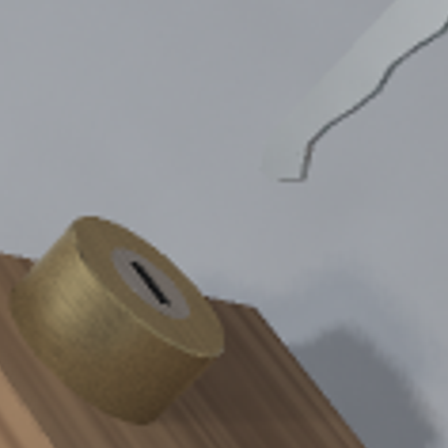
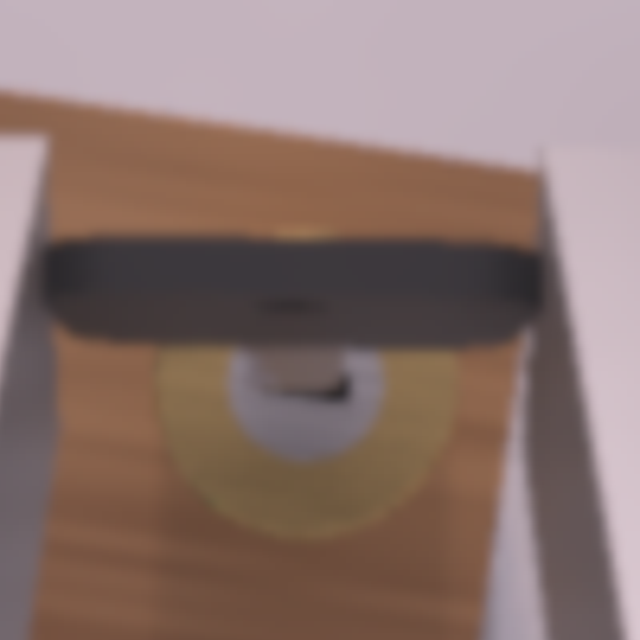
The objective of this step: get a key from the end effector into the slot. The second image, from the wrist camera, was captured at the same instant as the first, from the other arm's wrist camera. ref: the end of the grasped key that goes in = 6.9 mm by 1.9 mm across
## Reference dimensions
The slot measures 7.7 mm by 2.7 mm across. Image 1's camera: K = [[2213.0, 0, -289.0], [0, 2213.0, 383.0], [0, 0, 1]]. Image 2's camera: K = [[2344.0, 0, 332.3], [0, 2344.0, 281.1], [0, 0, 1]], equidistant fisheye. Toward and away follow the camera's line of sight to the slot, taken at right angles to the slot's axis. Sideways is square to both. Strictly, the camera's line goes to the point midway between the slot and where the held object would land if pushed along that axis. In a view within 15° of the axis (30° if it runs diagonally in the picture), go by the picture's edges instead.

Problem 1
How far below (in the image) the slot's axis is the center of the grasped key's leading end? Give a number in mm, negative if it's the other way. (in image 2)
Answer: 2
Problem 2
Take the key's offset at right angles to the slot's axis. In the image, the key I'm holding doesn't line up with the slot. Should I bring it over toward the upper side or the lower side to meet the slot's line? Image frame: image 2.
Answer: upper
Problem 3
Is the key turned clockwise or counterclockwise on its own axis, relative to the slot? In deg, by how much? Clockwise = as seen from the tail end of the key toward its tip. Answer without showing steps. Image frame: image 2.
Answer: 7.8° counterclockwise
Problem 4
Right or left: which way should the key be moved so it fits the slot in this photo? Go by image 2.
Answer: right
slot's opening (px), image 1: (150, 283)
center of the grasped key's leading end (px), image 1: (269, 176)
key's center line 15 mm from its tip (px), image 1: (352, 88)
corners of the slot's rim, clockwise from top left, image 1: (128, 261), (140, 264), (172, 306), (160, 303)
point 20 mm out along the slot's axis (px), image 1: (254, 172)
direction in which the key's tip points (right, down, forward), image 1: [-0.56, 0.67, 0.48]
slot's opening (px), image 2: (305, 382)
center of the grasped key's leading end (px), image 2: (291, 377)
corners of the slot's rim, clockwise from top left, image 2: (262, 360), (353, 373), (349, 405), (257, 391)
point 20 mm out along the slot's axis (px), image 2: (307, 358)
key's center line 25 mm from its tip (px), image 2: (291, 341)
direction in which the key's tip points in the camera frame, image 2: [-0.02, 0.13, 0.99]
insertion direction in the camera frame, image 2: [-0.02, 0.13, 0.99]
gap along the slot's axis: 21 mm
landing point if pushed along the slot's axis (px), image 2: (291, 400)
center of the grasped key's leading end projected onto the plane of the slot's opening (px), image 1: (161, 290)
